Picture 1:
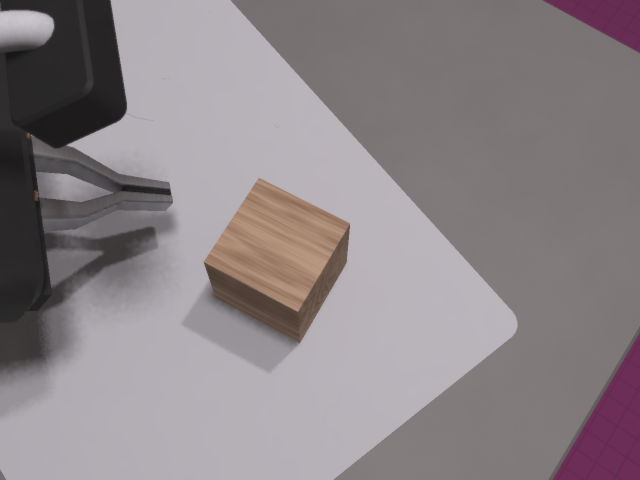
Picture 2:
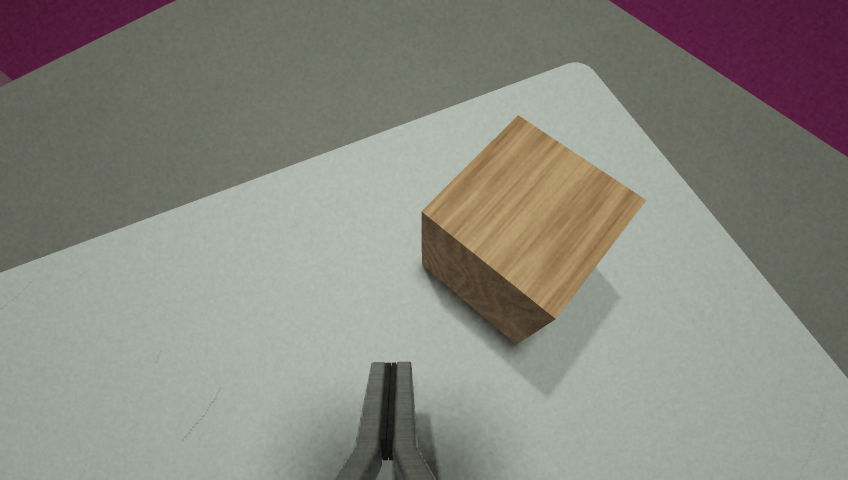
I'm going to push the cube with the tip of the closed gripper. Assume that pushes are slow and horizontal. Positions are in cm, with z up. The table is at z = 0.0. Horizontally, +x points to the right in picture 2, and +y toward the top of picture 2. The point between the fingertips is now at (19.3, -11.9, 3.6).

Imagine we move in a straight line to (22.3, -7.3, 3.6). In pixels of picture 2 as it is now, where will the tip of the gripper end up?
(475, 244)

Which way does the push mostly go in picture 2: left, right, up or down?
up

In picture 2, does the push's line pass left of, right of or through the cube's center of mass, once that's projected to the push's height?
Left of it

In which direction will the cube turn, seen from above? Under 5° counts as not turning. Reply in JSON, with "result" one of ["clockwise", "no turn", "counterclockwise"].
{"result": "clockwise"}
